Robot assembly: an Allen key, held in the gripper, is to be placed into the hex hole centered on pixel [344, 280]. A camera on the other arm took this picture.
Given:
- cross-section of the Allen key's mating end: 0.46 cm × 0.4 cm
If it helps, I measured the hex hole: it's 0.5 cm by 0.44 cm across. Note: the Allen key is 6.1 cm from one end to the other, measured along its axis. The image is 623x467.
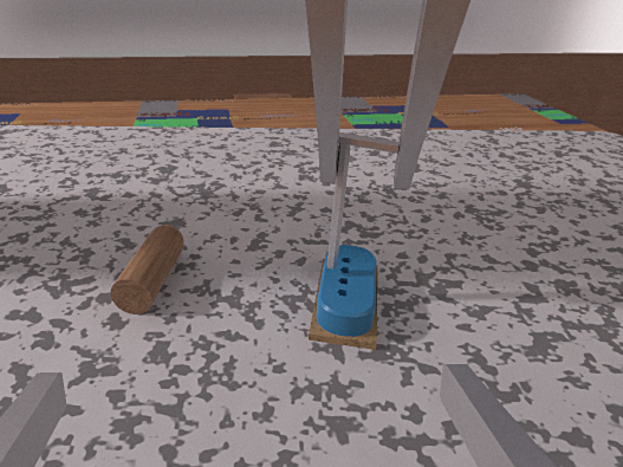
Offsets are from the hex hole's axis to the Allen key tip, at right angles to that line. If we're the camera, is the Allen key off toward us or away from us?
away from us
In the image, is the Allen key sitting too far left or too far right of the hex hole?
Left
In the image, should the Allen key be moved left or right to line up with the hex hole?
Right
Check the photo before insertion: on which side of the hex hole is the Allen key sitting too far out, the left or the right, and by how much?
The left, 6.0 mm
